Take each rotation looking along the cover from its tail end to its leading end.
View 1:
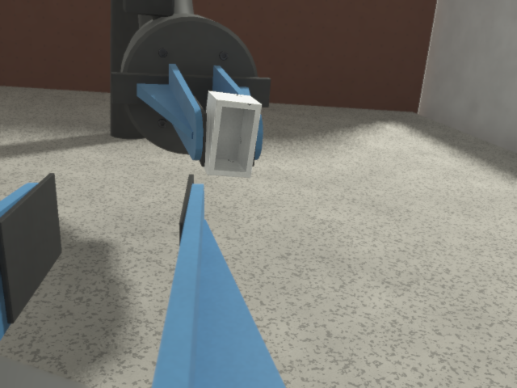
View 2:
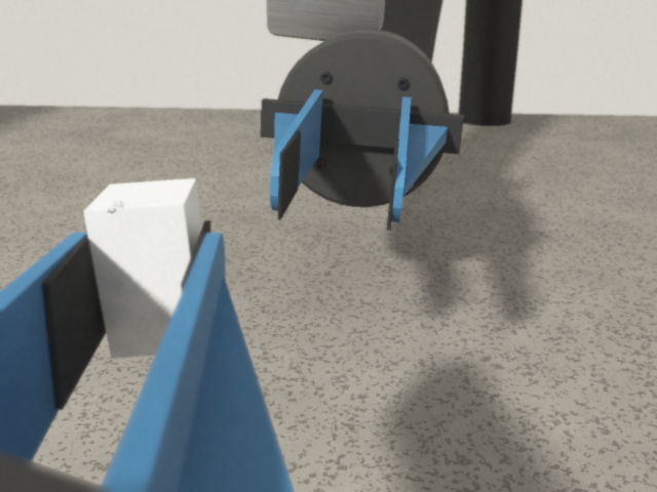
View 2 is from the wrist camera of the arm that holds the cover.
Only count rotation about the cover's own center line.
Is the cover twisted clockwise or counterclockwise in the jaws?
Counterclockwise
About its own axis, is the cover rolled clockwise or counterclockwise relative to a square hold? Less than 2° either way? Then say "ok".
Counterclockwise
